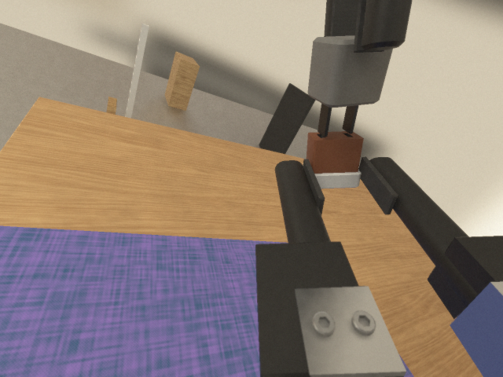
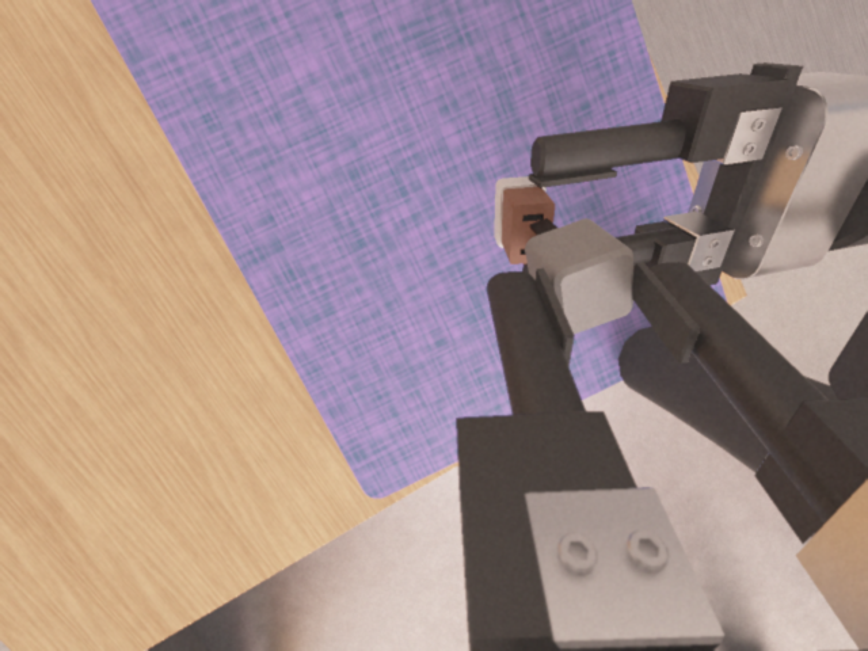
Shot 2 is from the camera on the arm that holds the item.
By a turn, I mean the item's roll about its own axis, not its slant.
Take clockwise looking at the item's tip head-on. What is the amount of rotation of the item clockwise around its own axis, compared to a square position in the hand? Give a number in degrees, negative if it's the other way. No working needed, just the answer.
+13.1

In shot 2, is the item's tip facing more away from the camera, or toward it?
away

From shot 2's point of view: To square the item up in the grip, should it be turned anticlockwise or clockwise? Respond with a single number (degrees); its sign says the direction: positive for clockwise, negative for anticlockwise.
+13.1

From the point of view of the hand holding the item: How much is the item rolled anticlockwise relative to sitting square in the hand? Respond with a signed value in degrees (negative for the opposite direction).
+13.1
